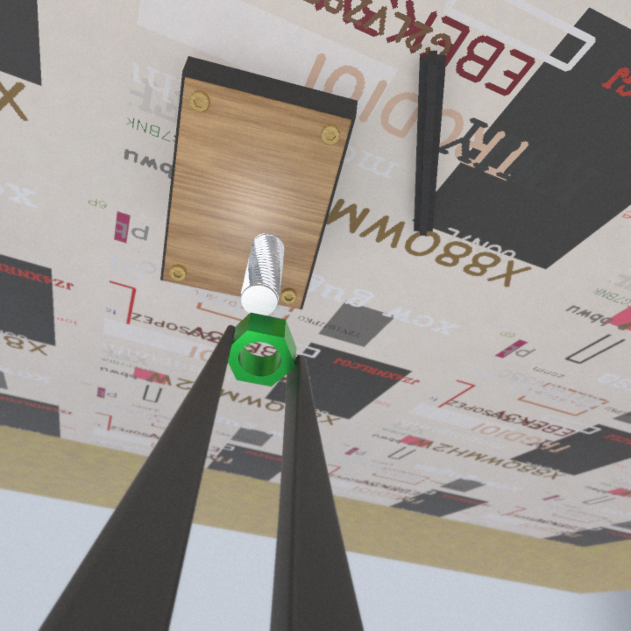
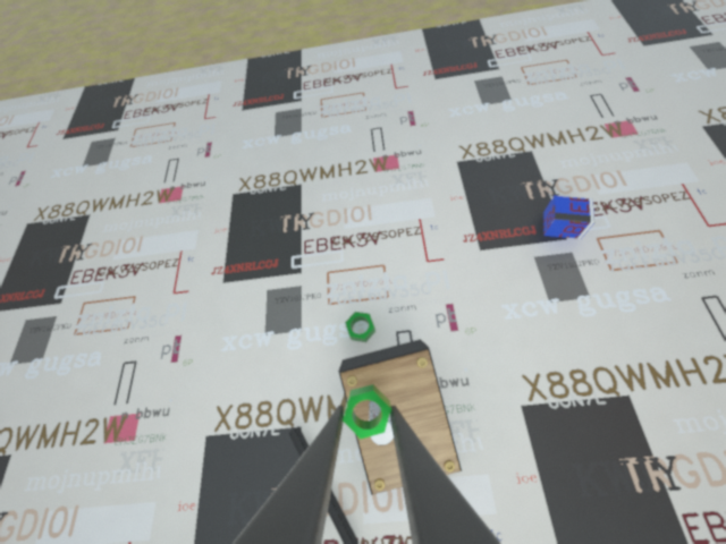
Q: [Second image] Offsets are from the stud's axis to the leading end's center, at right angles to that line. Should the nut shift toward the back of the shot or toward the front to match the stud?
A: Toward the back
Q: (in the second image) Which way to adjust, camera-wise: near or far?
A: Far.
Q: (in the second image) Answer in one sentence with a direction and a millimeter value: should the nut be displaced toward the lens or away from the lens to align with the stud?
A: It should be displaced 12.8 mm away from the lens.
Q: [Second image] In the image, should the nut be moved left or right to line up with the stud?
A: Right
